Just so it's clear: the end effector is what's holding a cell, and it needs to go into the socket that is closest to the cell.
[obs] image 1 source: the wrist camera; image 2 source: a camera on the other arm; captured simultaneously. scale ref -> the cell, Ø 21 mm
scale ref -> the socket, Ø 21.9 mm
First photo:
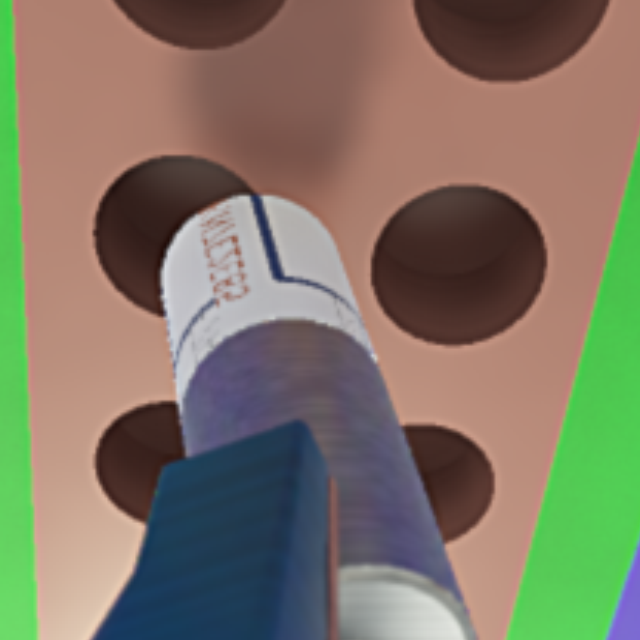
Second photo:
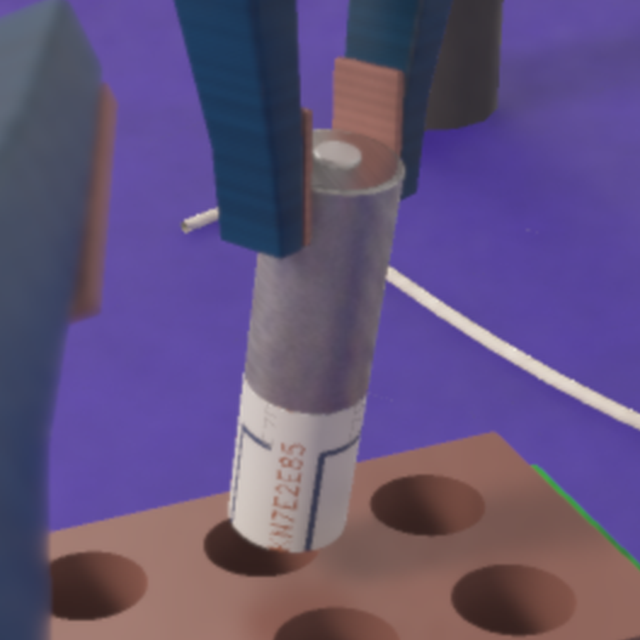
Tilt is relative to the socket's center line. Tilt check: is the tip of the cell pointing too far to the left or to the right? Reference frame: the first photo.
left

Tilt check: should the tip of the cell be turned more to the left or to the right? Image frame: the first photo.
right

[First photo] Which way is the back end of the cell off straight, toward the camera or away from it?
Toward the camera, by 4°.

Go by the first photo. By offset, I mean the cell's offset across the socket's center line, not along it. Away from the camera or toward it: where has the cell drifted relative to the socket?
Toward it

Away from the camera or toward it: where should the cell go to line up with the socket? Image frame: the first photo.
Away from it

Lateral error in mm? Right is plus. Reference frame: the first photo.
9 mm

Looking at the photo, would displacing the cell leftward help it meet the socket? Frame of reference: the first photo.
Yes

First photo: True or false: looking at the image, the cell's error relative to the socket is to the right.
True
